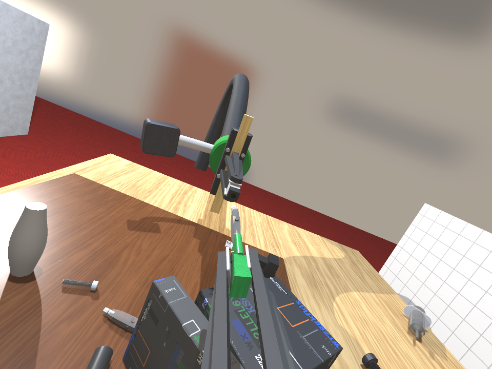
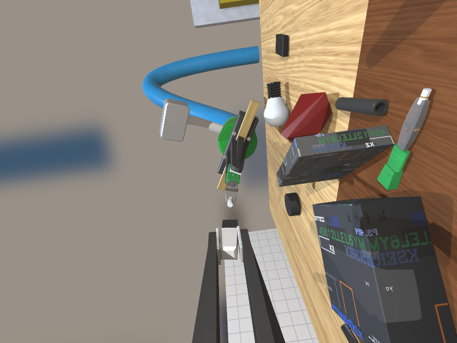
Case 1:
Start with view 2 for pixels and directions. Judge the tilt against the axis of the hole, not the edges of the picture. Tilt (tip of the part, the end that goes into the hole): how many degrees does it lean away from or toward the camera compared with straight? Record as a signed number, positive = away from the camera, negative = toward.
-3°

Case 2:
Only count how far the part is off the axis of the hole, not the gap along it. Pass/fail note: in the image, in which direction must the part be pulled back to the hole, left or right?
Right
